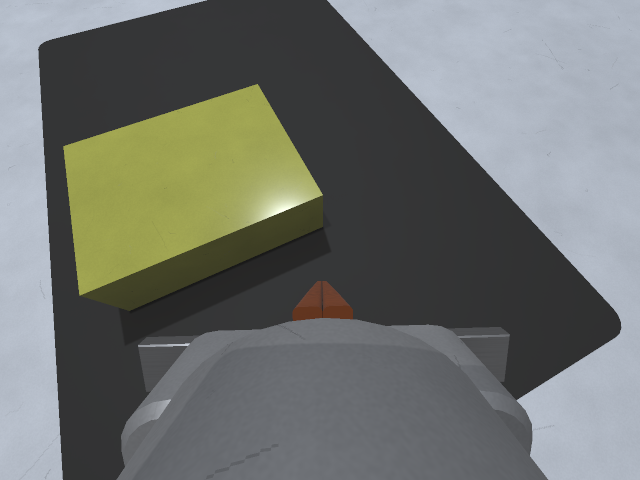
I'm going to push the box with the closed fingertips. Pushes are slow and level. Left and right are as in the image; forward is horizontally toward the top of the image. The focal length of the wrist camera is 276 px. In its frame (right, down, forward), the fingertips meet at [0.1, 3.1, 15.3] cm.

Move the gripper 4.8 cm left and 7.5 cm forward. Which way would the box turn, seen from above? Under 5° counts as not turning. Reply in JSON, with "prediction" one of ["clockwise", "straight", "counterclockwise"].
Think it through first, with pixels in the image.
The push goes from [322, 296] to [250, 186].
In the image, it goes mostly up.
The center of mass is at [198, 188]. Projected to the push's height, it's at [205, 198].
The push's line passes right of the center of mass.
Pushing up, right of the center of mass, turns it counterclockwise.
Answer: {"prediction": "counterclockwise"}

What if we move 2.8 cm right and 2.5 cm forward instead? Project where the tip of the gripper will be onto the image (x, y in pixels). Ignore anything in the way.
[369, 254]

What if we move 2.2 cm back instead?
[322, 337]

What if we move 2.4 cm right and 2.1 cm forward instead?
[363, 261]
